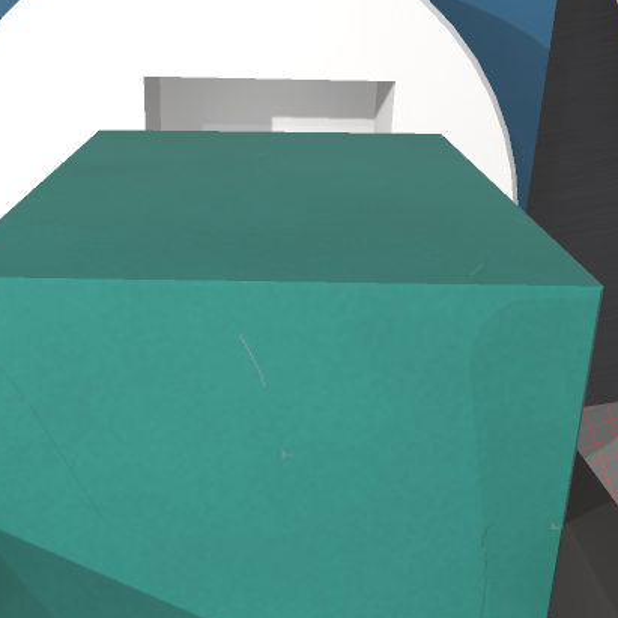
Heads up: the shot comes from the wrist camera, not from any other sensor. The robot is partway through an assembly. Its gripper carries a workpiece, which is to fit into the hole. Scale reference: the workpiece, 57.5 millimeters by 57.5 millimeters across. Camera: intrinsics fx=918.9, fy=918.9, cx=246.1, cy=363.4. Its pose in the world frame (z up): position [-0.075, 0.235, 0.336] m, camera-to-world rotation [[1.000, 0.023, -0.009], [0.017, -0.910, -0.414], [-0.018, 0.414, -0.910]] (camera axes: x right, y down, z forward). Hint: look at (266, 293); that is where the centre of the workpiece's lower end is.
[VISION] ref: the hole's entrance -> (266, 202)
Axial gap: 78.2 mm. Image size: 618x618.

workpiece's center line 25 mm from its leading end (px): (266, 344)
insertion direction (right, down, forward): [0.02, -0.41, 0.91]
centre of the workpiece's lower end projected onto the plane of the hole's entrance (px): (266, 189)
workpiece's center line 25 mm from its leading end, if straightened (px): (267, 348)
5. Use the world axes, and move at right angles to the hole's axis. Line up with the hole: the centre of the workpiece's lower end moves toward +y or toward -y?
-y
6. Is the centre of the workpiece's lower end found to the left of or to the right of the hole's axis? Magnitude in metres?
0.000 m
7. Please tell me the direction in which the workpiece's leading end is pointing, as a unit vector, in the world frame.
[0.01, -0.03, -1.00]
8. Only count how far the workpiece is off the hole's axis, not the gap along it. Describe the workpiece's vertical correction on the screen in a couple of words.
Move it down
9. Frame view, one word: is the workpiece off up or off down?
up
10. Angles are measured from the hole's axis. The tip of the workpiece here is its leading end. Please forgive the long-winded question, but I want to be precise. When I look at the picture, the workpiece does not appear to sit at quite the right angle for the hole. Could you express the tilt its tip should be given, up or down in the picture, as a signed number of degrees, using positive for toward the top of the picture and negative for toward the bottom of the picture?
+1.5°
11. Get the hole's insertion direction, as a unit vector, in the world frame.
[0.00, 0.00, -1.00]
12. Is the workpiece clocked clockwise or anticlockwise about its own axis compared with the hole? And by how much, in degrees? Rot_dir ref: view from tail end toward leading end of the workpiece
0.6 deg anticlockwise
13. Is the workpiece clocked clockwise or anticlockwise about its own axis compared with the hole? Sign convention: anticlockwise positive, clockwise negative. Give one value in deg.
0.6
